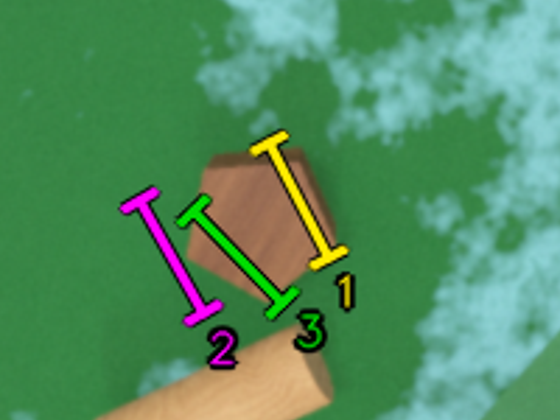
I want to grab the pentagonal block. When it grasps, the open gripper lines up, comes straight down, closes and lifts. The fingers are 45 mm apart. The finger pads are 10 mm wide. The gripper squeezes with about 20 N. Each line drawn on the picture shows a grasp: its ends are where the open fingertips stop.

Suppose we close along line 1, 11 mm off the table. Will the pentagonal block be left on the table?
No.
